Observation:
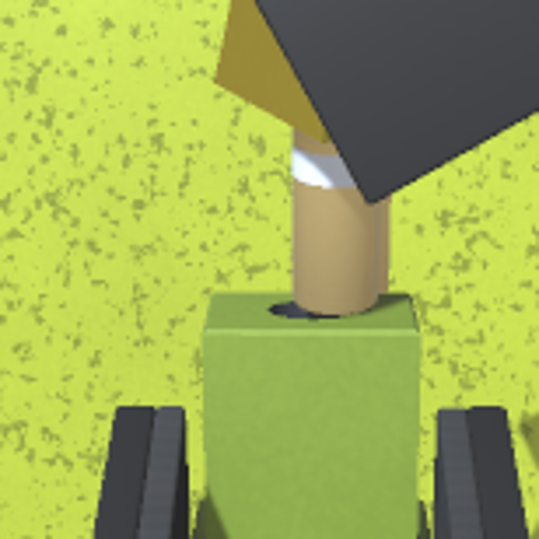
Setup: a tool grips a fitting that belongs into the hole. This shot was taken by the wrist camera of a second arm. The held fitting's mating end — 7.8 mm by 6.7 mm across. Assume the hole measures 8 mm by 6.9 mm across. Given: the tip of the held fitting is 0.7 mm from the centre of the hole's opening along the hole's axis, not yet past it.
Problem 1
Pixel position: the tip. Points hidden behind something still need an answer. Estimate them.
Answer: (335, 299)
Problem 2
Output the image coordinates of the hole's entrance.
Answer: (311, 309)
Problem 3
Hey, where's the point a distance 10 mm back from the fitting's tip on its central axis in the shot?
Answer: (336, 175)
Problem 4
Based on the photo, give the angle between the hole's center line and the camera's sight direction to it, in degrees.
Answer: 78°
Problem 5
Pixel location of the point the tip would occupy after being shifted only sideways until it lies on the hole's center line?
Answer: (311, 300)
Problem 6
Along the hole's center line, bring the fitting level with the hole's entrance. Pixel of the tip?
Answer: (335, 308)
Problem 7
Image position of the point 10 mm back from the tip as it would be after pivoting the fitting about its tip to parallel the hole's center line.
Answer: (335, 169)
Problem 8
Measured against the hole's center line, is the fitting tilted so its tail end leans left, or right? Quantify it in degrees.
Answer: 0°
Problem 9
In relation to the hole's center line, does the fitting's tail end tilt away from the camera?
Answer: No
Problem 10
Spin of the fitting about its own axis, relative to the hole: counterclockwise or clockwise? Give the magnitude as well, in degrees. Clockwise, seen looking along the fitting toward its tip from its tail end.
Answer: Counterclockwise, 30°
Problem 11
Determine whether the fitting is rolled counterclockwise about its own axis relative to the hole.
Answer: Yes
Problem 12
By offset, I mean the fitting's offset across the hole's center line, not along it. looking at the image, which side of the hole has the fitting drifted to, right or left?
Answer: right
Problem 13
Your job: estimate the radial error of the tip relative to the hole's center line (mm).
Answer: 1.9 mm
